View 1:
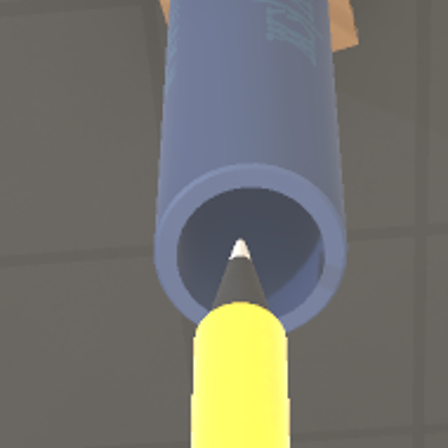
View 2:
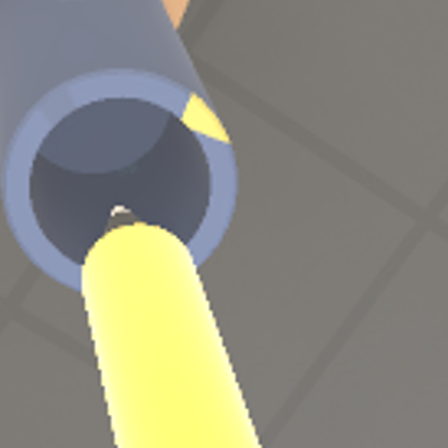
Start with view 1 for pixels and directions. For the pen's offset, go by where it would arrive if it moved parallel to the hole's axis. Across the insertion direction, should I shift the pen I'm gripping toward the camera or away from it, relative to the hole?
I should shift it away from the camera.
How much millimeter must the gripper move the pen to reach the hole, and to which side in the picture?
1.2 mm to the right
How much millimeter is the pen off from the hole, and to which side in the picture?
1.2 mm to the left
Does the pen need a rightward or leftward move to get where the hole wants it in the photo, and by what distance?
Rightward, 1.2 mm
